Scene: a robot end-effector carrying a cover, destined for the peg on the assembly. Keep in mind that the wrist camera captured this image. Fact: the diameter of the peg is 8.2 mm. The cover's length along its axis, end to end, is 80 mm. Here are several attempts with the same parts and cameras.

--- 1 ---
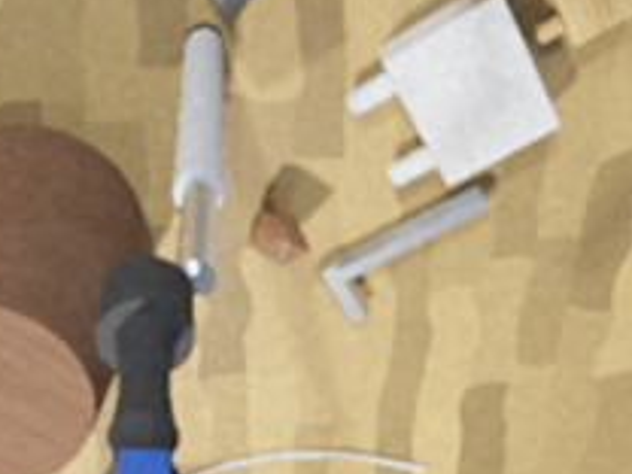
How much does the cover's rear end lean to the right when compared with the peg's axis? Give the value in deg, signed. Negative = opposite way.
2.8

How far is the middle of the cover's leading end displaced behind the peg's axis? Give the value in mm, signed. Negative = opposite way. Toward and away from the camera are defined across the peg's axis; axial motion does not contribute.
2

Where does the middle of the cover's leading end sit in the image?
[146, 293]

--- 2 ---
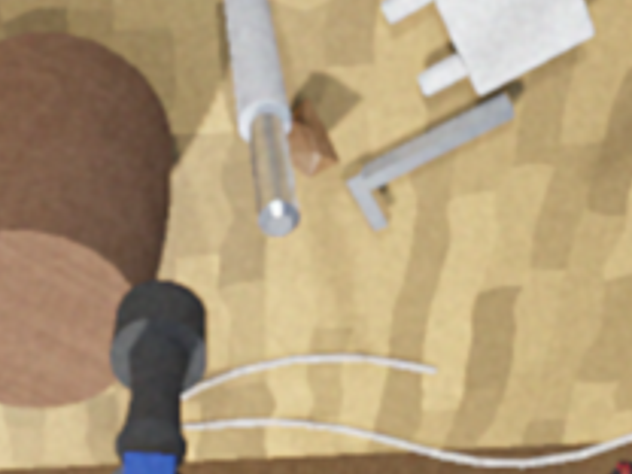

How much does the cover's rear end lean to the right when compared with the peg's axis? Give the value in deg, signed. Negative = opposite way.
-1.9

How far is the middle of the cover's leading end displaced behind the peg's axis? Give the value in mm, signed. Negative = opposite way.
11

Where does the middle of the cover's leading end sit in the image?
[162, 318]

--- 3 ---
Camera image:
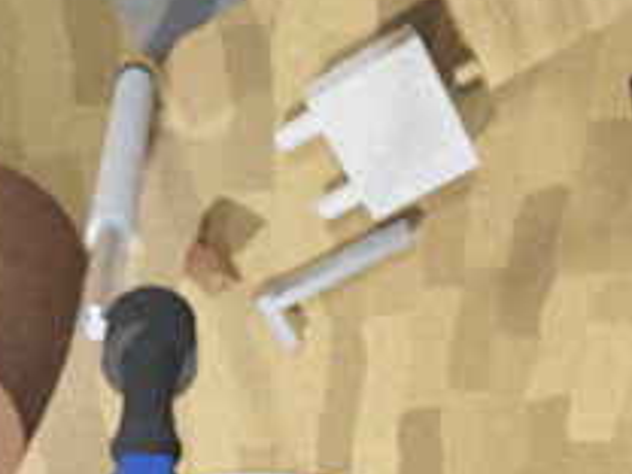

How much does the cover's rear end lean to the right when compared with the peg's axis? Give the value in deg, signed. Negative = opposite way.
1.0

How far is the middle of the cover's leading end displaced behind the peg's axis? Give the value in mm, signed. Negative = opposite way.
-3

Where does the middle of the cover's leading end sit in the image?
[151, 324]

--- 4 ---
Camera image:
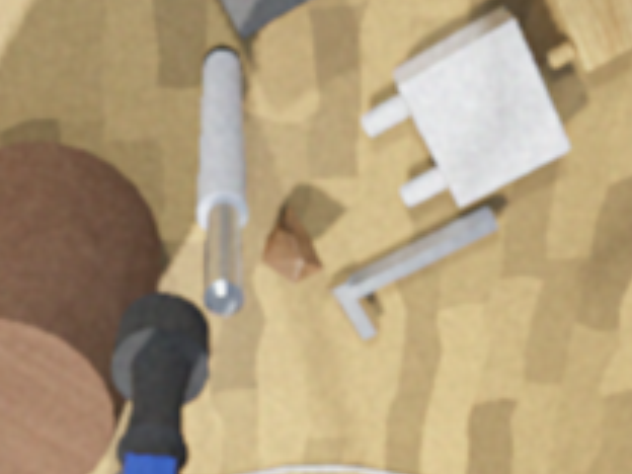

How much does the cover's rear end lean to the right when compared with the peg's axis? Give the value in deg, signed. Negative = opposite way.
-0.4

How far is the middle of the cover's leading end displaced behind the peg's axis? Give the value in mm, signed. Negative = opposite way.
5

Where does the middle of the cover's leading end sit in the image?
[164, 332]

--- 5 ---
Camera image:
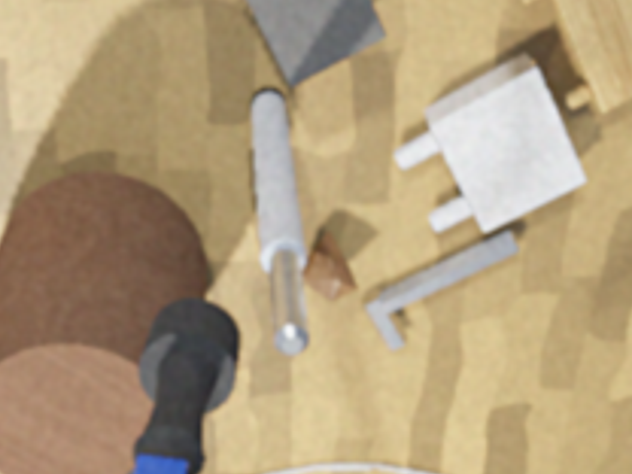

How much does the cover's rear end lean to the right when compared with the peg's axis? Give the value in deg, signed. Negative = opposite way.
-5.1

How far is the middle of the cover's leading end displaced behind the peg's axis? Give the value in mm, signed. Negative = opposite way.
-20

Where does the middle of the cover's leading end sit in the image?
[195, 338]

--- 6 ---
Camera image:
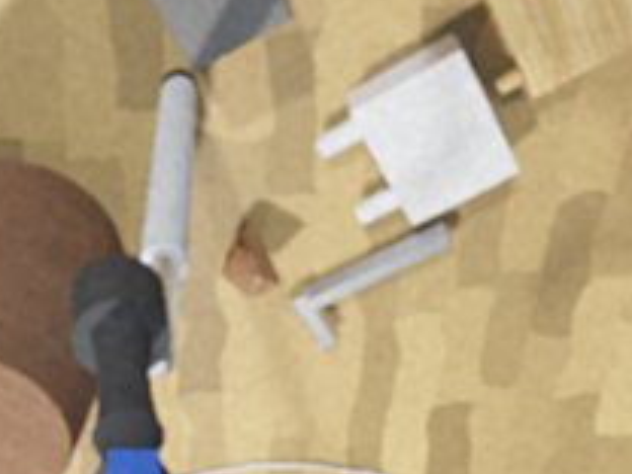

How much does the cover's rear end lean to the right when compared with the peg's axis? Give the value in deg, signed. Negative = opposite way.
7.5

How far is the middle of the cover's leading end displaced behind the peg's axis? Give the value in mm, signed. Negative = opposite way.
-19

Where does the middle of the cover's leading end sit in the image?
[117, 294]
